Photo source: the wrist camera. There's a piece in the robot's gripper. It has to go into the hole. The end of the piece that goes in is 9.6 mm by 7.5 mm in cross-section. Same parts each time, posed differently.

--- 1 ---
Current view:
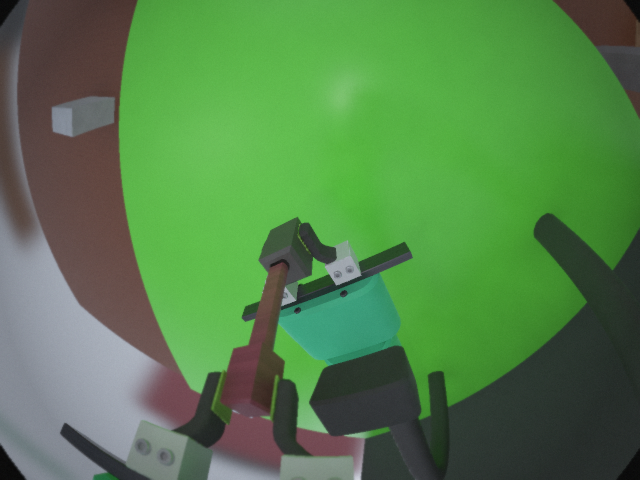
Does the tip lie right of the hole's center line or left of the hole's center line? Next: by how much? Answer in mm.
0.0 mm
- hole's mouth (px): (279, 266)
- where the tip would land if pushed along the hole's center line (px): (279, 266)

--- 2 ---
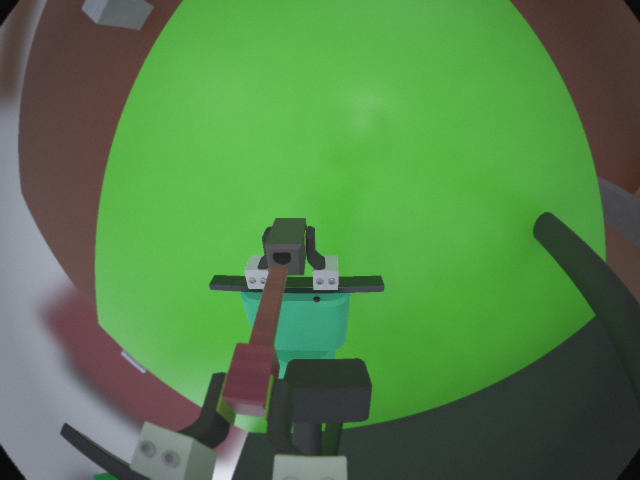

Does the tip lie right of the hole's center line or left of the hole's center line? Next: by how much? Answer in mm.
0.0 mm
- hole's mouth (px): (282, 257)
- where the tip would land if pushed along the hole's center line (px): (282, 257)
